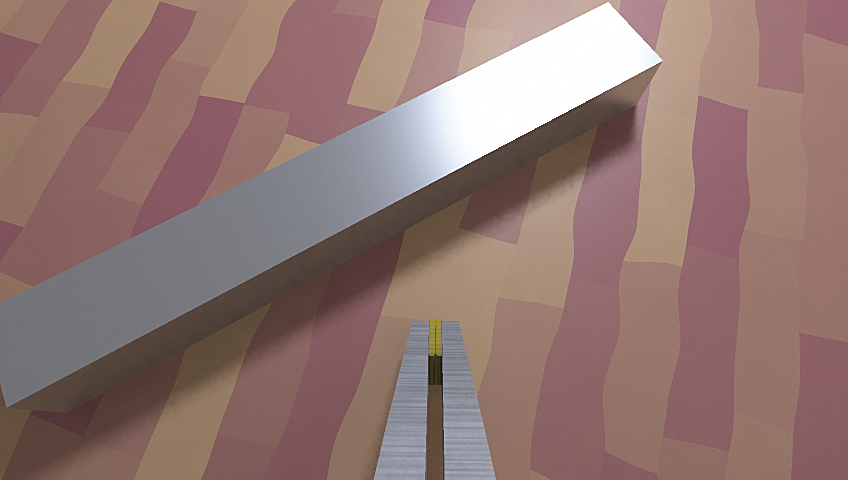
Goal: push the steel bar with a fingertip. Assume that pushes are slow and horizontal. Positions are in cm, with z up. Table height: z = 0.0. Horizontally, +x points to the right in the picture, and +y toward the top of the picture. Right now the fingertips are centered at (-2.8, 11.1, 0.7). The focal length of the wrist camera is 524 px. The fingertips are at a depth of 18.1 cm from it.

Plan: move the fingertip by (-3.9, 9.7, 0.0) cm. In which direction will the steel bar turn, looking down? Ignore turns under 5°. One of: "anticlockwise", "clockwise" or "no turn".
anticlockwise
